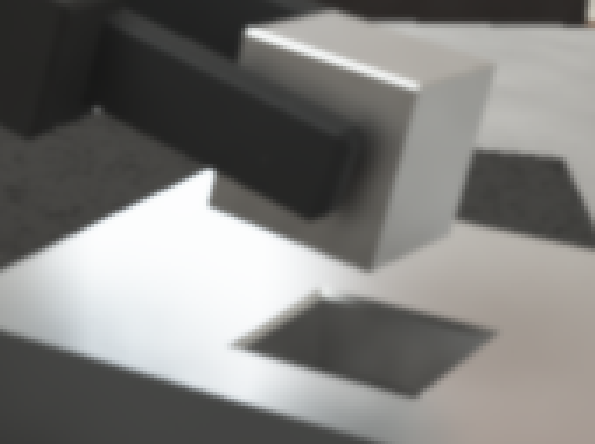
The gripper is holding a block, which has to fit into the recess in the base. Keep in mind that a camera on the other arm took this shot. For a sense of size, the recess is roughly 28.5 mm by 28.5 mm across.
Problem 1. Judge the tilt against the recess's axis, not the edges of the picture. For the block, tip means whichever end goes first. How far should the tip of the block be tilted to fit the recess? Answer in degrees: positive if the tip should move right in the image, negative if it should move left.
+10°

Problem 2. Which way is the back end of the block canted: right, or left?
It's canted right.

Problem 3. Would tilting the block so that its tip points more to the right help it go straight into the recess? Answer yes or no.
yes

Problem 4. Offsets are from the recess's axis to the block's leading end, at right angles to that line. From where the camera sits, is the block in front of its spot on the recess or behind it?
behind

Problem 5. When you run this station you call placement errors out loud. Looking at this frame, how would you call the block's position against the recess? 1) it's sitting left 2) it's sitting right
1

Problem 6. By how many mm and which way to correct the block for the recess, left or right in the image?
6.5 mm right

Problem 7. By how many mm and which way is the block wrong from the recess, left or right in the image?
6.5 mm left
